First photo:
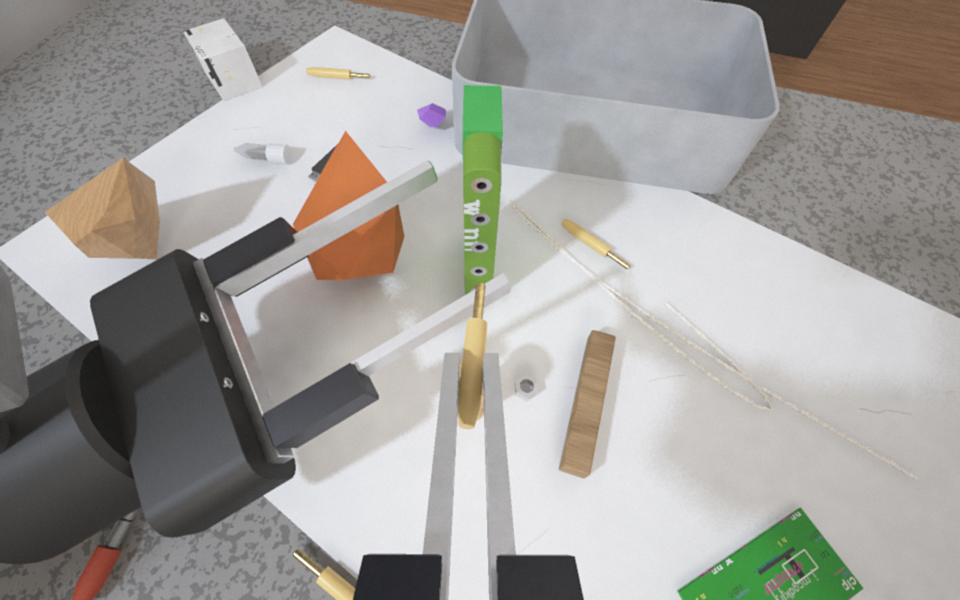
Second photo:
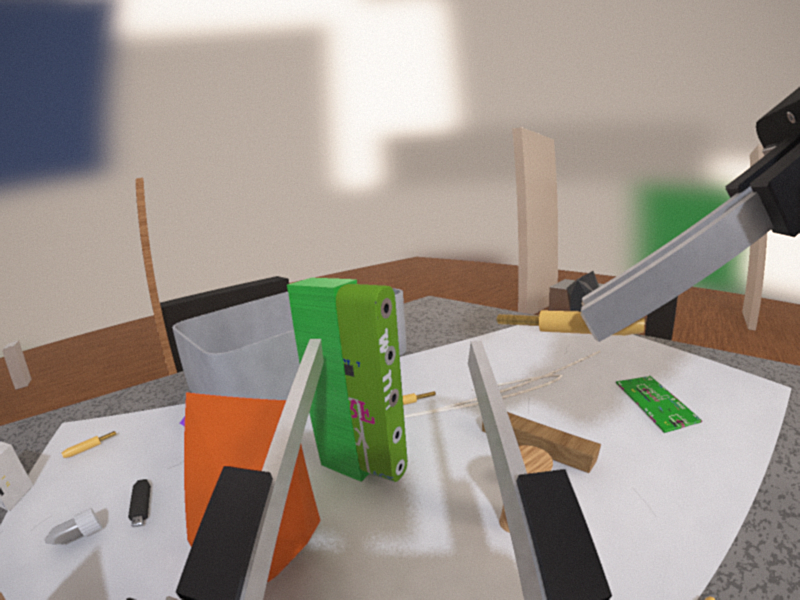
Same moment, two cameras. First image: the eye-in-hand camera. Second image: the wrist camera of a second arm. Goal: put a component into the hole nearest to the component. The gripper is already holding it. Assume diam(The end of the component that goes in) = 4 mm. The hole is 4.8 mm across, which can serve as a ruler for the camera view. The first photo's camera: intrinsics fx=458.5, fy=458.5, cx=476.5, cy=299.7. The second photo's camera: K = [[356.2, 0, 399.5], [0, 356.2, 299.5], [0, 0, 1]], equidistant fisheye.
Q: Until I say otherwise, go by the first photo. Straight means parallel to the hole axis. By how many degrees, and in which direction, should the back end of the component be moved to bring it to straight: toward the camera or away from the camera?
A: 4°, away from the camera

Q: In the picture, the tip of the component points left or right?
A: right
